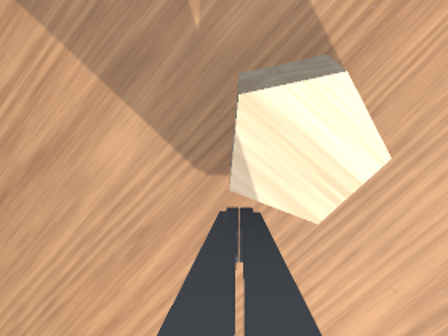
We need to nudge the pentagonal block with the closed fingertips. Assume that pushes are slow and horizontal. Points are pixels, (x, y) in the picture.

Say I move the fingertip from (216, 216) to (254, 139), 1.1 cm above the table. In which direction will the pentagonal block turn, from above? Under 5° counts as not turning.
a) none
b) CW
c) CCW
b

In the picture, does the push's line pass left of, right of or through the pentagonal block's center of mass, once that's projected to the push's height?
Left of it

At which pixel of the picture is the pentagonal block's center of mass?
(298, 134)

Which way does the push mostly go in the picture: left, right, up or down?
up
